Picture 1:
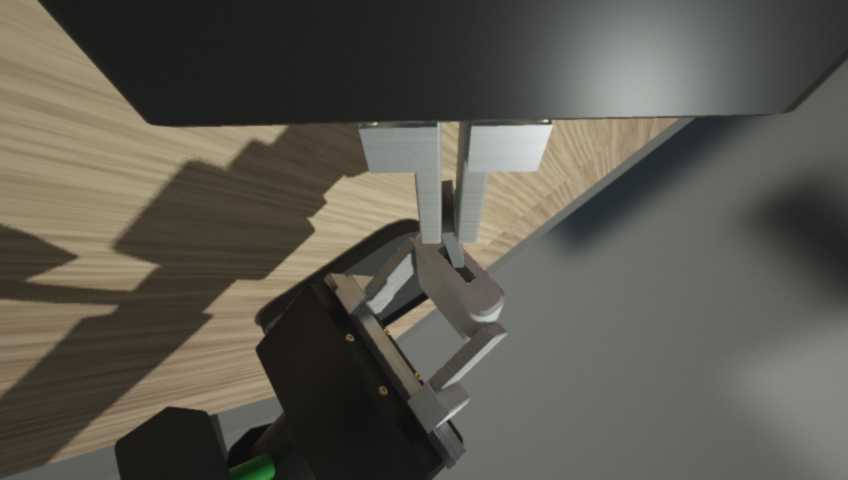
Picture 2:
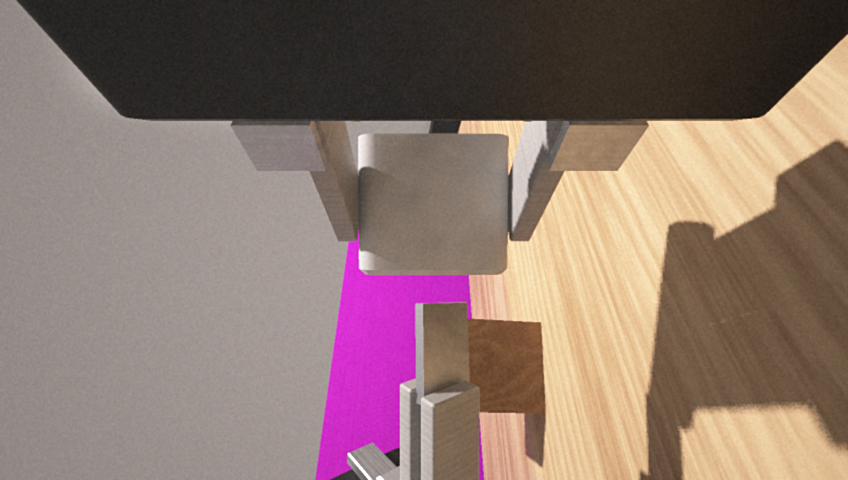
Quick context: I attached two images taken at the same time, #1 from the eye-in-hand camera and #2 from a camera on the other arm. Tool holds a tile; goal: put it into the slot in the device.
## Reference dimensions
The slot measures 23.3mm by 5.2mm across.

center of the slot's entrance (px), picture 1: (456, 263)
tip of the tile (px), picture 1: (458, 244)
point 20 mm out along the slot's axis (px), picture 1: (458, 241)
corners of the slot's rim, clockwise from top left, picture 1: (437, 249), (445, 244), (476, 277), (467, 283)
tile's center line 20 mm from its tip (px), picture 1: (452, 224)
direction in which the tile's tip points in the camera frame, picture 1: [0.21, 0.42, 0.89]
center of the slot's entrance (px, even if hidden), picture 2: (436, 272)
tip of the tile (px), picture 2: (442, 302)
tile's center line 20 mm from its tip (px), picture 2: (443, 355)
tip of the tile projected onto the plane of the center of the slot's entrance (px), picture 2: (442, 271)
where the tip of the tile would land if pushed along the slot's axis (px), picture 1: (457, 257)

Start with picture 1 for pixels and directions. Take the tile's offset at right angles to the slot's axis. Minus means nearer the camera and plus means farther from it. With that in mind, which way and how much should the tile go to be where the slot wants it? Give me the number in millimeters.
-3 mm

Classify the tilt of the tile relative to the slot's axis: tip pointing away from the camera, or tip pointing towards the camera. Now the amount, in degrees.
7.5° away

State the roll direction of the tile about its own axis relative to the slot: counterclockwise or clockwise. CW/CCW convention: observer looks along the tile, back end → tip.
clockwise
